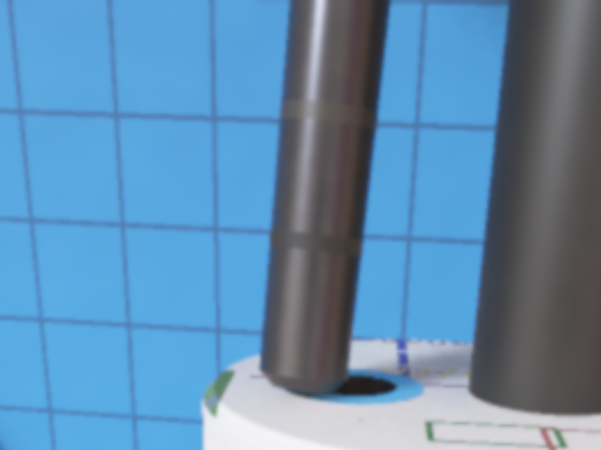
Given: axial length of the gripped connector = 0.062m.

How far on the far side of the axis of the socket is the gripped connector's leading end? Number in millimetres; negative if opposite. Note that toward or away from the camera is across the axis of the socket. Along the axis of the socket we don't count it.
-3.3

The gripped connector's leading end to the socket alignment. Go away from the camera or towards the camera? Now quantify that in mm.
3.3 mm away

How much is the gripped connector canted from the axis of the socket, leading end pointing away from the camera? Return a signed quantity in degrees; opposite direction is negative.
-8
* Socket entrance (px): (352, 385)
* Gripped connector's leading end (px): (302, 388)

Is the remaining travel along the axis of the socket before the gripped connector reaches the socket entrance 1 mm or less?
Yes
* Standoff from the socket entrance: 0.5 mm
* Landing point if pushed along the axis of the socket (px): (301, 395)
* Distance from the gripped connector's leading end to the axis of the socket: 4.9 mm
